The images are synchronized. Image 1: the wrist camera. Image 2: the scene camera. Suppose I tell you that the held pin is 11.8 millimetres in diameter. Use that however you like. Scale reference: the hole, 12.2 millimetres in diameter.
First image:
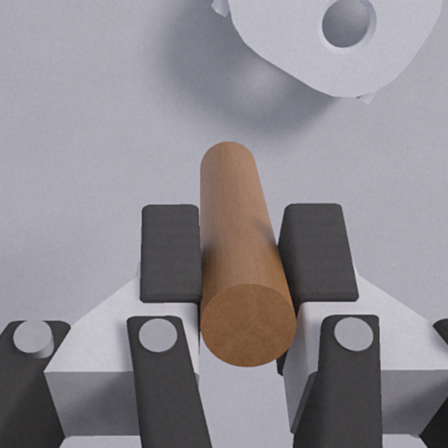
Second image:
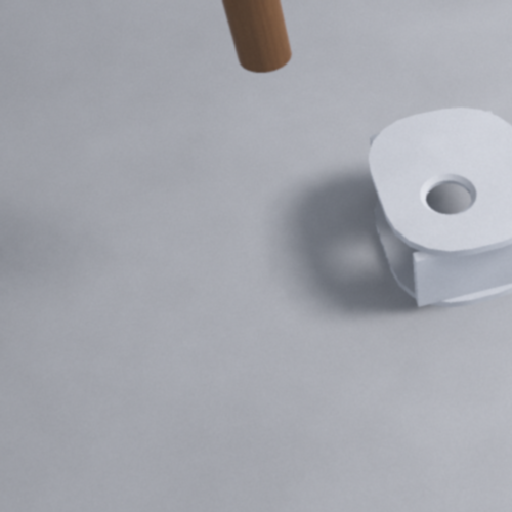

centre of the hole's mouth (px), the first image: [347, 24]
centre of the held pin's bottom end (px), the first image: [228, 168]
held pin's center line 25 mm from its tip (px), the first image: [233, 209]
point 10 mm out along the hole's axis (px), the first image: [356, 28]
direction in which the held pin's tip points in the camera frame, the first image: [0.04, -0.39, 0.92]
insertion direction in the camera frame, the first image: [0.00, -0.39, 0.92]
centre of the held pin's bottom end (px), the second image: [265, 56]
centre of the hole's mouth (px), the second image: [448, 194]
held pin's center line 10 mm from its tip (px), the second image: [255, 17]
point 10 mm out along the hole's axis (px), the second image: [448, 167]
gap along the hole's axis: 41.3 mm
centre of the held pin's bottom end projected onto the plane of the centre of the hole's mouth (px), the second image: [293, 184]
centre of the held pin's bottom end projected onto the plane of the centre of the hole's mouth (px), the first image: [216, 123]

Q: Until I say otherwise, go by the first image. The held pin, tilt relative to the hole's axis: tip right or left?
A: right

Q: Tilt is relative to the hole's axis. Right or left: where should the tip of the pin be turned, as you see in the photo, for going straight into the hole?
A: left

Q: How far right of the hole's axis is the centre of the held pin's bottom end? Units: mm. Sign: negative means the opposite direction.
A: -32.2

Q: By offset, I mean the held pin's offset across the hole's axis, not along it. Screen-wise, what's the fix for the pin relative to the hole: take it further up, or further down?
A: Take it further up on the screen.

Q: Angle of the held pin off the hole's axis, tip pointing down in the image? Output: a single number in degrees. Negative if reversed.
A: -0.1

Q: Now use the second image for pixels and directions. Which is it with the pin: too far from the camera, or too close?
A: Too far from the camera, 8.8 mm.

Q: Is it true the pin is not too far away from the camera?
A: No
